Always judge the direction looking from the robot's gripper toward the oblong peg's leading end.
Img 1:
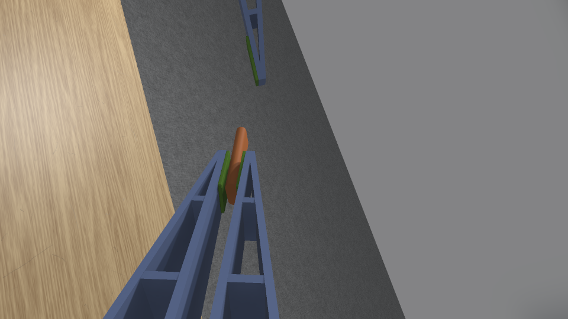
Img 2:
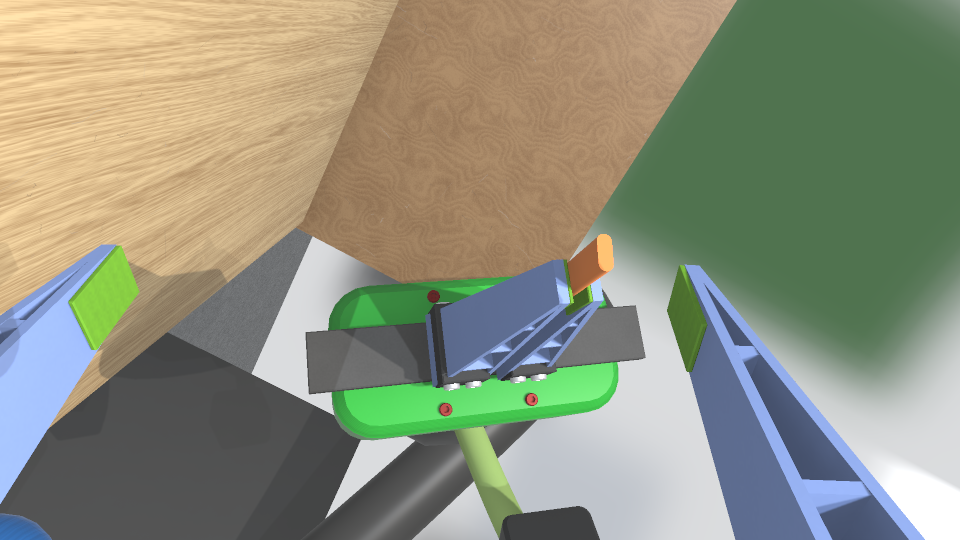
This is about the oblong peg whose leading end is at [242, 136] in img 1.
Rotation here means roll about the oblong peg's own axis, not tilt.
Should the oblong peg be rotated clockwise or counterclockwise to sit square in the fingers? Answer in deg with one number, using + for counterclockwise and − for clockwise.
-6
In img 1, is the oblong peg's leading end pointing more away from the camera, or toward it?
away
